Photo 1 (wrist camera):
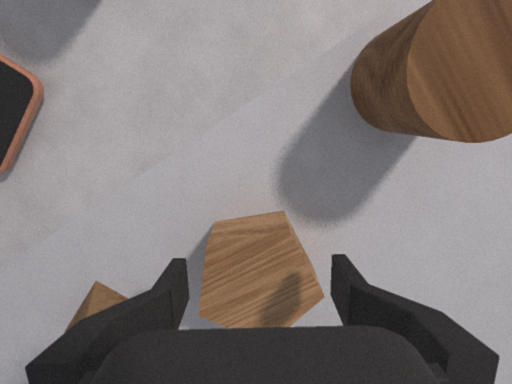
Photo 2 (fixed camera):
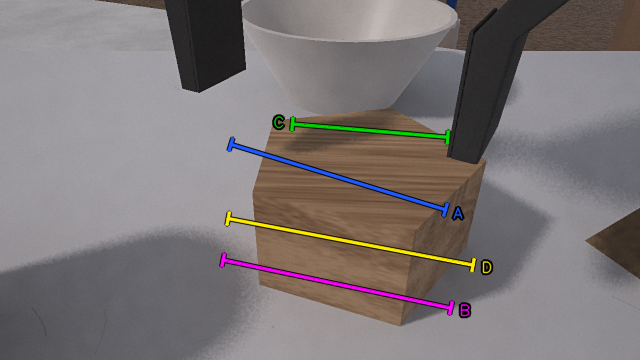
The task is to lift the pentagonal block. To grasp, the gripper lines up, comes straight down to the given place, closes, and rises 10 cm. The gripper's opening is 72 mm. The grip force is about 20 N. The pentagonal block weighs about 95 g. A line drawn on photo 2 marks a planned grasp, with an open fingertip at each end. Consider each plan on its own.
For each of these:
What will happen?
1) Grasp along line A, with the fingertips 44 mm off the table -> The fingers miss it, and close on air.
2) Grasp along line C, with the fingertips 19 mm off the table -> The fingers miss it, and close on air.
